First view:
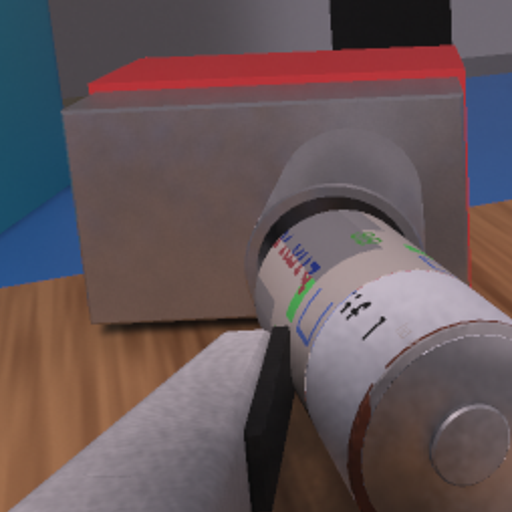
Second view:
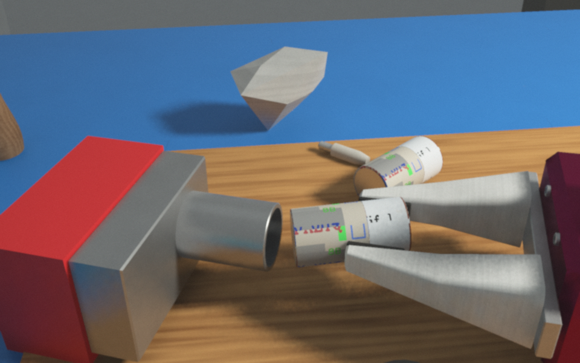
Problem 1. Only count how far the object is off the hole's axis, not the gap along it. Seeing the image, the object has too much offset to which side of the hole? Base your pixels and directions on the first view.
The right
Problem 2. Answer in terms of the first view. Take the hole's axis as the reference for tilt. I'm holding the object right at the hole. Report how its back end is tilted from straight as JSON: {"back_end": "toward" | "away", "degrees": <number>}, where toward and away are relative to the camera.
{"back_end": "toward", "degrees": 8}
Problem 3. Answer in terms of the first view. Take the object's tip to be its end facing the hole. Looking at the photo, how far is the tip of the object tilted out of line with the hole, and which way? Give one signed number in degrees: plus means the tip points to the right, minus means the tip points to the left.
-19°
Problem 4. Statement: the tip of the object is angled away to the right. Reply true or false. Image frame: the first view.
false
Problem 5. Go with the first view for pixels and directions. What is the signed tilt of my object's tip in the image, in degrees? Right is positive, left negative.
-19°
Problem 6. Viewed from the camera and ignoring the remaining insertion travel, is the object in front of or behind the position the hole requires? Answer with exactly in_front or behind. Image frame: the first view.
in_front
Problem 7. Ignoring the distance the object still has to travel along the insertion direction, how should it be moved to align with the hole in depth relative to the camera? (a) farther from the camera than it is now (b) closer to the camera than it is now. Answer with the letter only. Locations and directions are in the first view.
a
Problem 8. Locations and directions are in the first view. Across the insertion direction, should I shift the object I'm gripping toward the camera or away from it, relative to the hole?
I should shift it away from the camera.
